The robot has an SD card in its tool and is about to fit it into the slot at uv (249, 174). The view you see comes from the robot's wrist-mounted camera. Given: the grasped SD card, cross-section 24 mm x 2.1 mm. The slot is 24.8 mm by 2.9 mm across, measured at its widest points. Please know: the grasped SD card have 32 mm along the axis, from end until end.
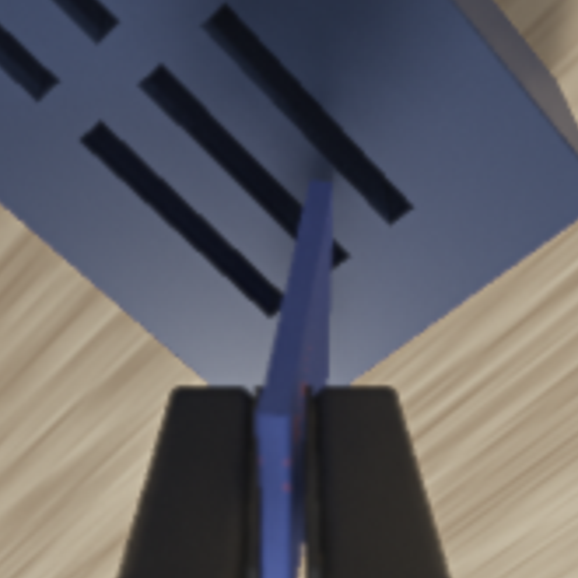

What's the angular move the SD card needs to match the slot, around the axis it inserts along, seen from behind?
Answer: 42.1 degrees counterclockwise
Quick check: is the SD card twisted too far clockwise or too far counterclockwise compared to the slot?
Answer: clockwise
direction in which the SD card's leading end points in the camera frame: [0.13, -0.65, 0.75]
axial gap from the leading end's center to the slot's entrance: 0.9 mm
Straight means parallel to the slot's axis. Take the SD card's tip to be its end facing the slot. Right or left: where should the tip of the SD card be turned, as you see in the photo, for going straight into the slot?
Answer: left
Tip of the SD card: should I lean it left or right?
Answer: Left.
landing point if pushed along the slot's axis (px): (319, 288)
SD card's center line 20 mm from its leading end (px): (293, 431)
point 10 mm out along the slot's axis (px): (246, 227)
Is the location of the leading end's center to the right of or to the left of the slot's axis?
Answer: right
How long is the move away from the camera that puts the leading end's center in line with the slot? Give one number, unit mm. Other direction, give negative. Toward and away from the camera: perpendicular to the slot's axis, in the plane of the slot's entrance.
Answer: -11.8
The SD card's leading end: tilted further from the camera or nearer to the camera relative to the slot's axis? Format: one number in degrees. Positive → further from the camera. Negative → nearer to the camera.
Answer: -3.3
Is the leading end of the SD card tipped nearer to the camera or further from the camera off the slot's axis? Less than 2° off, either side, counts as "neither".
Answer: nearer
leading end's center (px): (319, 293)
